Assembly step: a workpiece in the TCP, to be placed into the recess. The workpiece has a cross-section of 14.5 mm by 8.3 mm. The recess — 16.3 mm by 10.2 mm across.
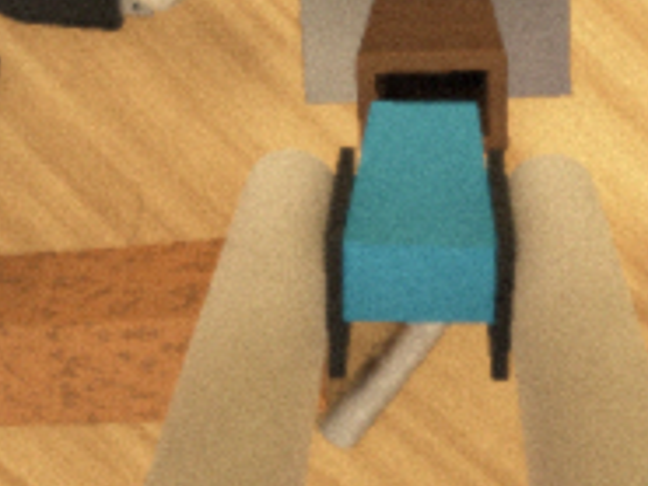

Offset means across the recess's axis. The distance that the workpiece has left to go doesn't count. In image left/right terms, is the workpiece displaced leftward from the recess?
Yes

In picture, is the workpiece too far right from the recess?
No

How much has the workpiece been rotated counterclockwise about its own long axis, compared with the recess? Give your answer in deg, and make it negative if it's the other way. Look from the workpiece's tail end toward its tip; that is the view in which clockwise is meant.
-3

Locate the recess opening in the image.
(432, 105)

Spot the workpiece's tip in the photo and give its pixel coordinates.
(423, 131)

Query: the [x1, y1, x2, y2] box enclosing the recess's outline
[374, 69, 489, 139]

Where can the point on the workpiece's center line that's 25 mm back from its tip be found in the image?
(421, 193)

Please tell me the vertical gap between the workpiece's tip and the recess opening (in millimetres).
7.6

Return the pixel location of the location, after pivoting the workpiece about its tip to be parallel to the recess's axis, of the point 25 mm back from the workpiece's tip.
(421, 193)

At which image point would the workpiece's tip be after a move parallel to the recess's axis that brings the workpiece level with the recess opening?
(423, 115)

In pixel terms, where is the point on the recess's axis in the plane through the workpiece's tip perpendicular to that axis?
(432, 120)

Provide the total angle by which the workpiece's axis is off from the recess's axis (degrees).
0
